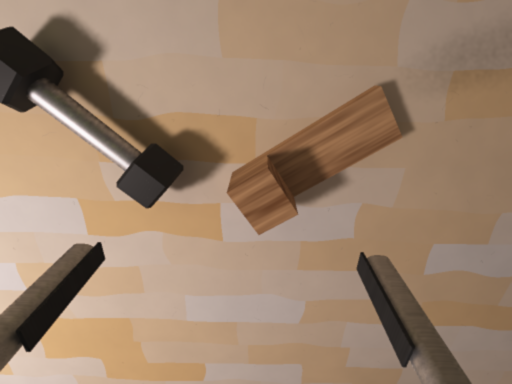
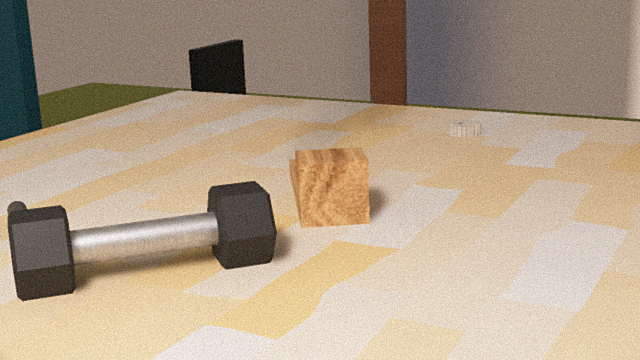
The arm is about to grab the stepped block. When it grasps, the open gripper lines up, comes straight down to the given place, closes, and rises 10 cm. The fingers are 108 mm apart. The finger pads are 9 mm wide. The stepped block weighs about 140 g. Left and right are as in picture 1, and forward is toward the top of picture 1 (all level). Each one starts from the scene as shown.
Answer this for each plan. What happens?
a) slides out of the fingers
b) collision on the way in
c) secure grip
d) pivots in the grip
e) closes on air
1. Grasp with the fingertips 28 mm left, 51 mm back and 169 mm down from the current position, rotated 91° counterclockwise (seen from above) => e
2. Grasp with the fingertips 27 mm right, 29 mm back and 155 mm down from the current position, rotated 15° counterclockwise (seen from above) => c
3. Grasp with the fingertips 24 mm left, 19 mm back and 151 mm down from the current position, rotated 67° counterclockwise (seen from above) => e
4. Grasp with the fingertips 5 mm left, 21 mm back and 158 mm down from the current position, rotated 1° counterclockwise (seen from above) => b
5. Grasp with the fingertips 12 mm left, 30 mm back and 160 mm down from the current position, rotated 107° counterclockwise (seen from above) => a
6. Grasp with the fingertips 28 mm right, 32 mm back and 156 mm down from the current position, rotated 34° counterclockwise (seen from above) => c
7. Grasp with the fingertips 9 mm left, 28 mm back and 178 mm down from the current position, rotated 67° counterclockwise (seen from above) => a
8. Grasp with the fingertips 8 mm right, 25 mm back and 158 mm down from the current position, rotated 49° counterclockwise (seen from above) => c
